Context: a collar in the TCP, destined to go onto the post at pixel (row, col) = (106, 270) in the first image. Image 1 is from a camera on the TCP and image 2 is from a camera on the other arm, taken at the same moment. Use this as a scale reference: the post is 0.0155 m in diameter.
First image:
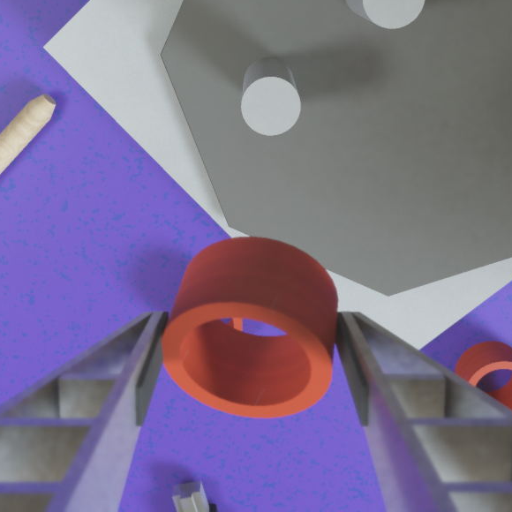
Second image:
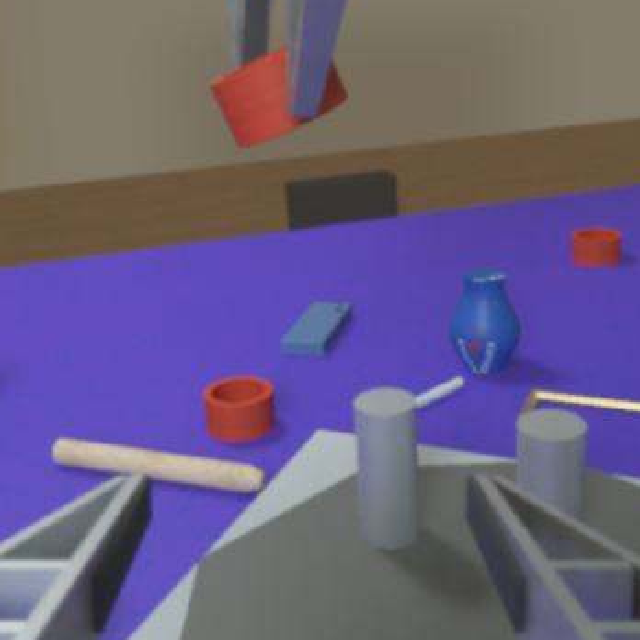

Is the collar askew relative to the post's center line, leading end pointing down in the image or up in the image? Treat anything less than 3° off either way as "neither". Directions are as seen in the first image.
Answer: up

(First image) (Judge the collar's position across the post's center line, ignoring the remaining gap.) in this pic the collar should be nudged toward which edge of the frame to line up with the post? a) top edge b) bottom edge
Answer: a

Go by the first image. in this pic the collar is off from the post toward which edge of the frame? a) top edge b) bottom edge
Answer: b

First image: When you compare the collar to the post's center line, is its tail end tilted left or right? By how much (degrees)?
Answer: left, 9°

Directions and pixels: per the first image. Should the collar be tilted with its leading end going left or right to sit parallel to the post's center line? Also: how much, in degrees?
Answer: left, 9°

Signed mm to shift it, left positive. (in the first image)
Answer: -3.2 mm
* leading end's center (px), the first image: (259, 295)
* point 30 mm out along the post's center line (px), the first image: (273, 134)
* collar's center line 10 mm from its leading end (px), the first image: (250, 340)
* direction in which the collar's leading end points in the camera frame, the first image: [0.16, -0.58, 0.79]
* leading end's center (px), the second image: (293, 121)
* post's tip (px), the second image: (385, 401)
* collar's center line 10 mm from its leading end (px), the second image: (274, 79)
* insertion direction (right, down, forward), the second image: [0.06, 0.94, 0.33]
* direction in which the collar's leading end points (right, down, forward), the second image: [0.41, 0.87, 0.28]
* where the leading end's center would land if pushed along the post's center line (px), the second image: (313, 413)
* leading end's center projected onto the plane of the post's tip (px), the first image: (258, 173)

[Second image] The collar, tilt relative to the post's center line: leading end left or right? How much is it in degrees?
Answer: right, 21°

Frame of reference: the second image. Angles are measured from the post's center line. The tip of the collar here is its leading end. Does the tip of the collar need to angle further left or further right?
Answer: Further left

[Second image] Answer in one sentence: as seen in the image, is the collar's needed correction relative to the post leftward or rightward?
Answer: Its needed correction is rightward.

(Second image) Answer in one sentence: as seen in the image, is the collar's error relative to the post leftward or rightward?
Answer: Its error is leftward.

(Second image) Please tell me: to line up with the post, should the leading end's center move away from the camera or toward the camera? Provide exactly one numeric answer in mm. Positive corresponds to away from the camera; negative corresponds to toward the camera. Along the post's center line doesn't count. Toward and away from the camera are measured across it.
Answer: 4.5

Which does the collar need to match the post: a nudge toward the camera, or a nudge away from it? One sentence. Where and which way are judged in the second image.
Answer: It needs a nudge away from the camera.
